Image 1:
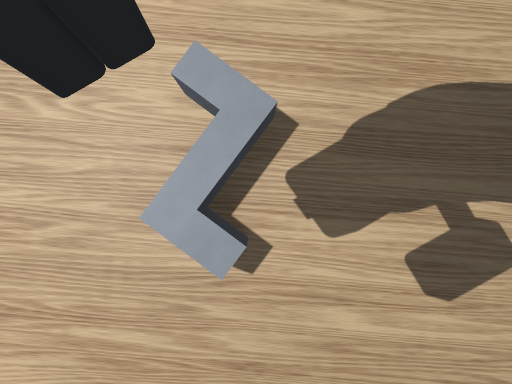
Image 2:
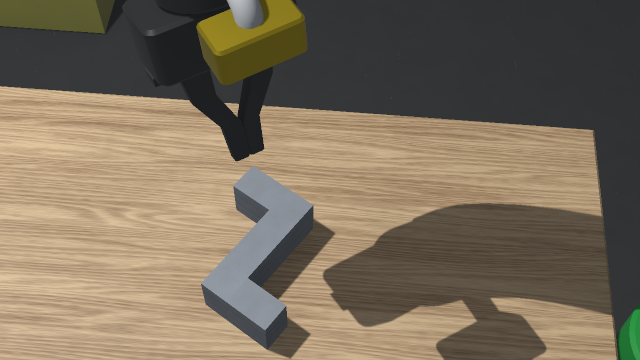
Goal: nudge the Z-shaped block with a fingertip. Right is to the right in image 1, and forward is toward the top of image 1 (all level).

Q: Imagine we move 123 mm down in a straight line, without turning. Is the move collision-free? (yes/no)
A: no
